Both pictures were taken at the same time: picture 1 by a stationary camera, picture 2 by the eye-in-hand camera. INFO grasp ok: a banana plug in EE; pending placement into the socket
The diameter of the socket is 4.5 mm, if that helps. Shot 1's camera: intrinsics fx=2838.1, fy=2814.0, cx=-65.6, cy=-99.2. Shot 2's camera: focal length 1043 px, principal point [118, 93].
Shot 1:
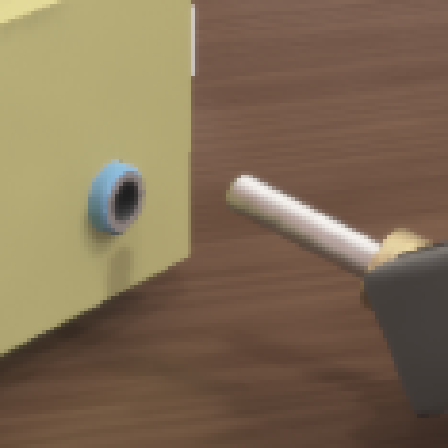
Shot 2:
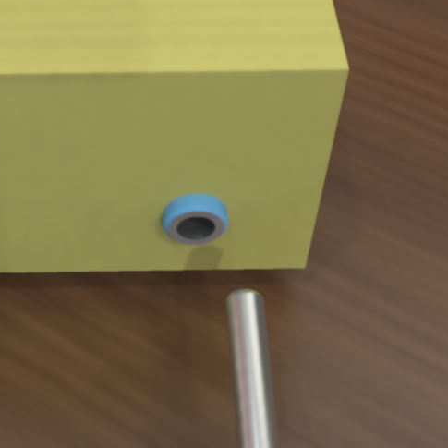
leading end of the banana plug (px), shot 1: [234, 190]
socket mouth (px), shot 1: [125, 201]
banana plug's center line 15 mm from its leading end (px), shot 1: [359, 255]
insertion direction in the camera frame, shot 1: [-0.76, -0.16, 0.63]
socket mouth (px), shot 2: [195, 228]
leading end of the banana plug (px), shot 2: [243, 293]
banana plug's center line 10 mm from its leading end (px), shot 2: [252, 389]
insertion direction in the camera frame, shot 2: [-0.02, -0.72, 0.70]
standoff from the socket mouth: 10.5 mm
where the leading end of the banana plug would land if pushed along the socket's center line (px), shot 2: [234, 214]
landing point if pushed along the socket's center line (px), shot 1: [150, 167]

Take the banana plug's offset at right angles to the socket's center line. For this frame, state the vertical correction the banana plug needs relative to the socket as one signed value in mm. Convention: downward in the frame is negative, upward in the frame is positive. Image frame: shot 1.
-4.0 mm

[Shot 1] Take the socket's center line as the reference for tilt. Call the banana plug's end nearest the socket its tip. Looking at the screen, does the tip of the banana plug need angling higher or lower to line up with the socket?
Lower

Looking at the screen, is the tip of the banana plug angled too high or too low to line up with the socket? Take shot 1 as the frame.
Too high

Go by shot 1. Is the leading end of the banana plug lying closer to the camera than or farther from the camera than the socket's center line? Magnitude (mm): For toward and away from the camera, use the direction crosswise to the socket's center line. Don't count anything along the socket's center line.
farther, 2.7 mm

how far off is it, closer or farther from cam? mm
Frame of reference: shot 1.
farther, 2.7 mm

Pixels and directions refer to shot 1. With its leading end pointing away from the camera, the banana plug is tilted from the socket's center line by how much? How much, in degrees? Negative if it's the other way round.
-6

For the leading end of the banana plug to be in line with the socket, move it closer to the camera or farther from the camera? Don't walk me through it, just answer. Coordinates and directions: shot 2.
farther

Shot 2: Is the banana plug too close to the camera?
Yes.
